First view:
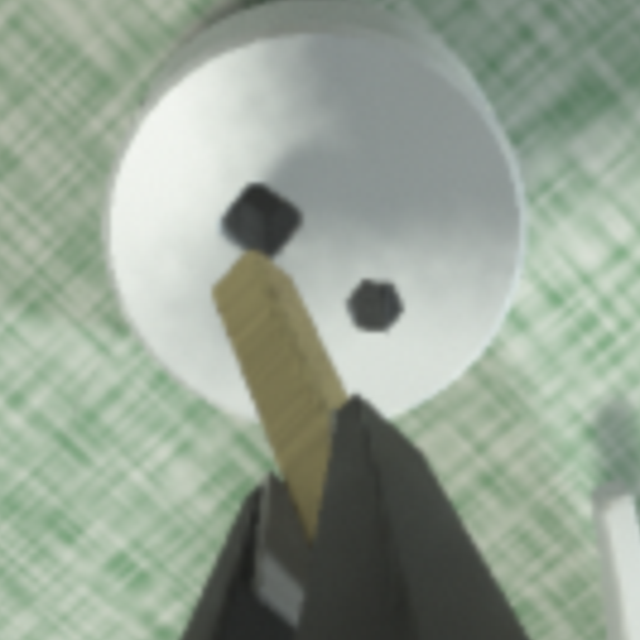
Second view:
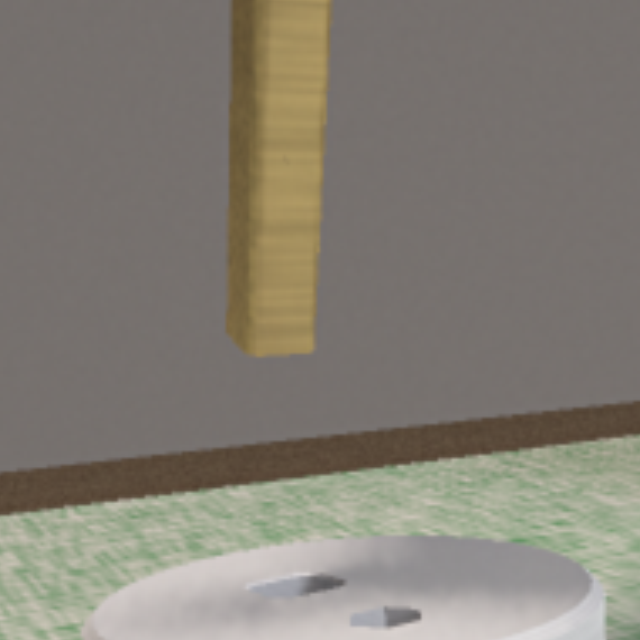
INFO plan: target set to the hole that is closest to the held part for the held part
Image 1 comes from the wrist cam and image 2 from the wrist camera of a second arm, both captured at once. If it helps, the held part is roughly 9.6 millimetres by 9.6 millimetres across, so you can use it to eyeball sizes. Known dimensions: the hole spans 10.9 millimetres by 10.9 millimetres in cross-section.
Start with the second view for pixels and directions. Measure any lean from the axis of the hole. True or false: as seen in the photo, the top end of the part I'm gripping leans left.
False
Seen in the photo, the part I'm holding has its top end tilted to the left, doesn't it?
No
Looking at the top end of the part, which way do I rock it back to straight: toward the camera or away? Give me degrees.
Away from the camera, 17°
